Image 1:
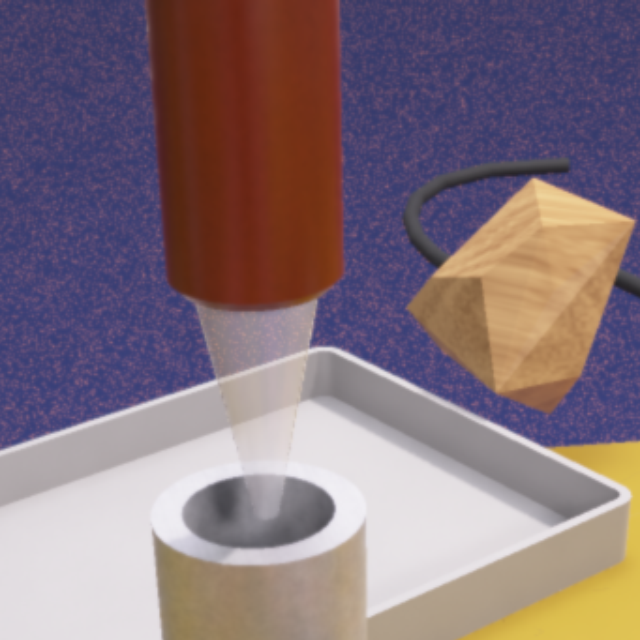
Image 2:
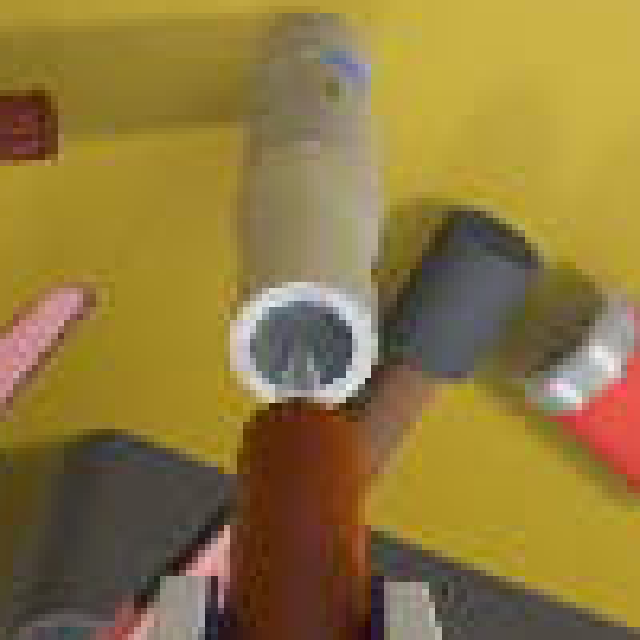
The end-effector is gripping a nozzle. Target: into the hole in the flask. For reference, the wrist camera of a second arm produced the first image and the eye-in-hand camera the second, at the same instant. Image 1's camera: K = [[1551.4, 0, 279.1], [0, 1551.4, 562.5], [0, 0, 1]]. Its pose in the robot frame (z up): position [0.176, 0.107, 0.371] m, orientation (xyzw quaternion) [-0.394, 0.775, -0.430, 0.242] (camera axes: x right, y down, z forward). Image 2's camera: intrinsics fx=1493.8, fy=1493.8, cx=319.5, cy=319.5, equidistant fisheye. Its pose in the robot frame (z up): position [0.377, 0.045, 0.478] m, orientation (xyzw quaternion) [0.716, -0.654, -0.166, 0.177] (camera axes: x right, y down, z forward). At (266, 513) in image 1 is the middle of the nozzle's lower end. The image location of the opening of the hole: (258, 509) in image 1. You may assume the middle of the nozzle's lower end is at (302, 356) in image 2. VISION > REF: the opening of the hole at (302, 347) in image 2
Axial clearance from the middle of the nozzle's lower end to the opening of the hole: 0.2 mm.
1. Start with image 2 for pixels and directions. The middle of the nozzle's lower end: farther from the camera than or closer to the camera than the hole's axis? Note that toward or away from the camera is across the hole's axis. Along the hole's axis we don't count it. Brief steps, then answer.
Image 2: tip at (302, 356), hole at (302, 347)
Image 1: tip at (266, 513), hole at (258, 509)
Let g be the gap along the axis, d the offset away from image 2's camera, and s the offset to the right in image 2
s ≈ 0.0 mm
In image 2 it looks 1.2 mm out along the axis: 0.49 g + 0.87 d = 1.2
In image 1 it looks -0.4 mm out along the axis: 0.88 g - 0.39 d + 0.28 s = -0.4
Solving: g = 0.1 mm, d = 1.3 mm
Final answer: Farther
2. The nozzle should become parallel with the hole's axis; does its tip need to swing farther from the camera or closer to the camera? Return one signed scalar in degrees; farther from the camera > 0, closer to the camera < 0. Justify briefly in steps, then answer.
Tip at (302, 356)
50 mm back along its center line: (295, 587)
If it were straight, that would be at (295, 588)
The difference has a component of 0.5 px closer to the camera
At about 7.34 px/mm, that's 0.5 / 7.34 = 0.1 mm
Its rear end leans asin(0.1 / 50) = 0° that way
Final answer: 0
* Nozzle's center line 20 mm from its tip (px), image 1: (256, 305)
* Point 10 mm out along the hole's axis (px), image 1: (253, 410)
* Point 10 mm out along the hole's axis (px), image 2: (301, 385)
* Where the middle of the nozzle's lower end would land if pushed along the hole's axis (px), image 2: (302, 356)
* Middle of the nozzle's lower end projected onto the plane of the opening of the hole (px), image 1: (266, 515)
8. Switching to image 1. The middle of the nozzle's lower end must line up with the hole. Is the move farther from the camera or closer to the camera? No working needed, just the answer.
Farther
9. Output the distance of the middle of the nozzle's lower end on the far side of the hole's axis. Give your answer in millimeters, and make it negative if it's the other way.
-1.1
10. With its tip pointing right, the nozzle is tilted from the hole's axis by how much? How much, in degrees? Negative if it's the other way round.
0
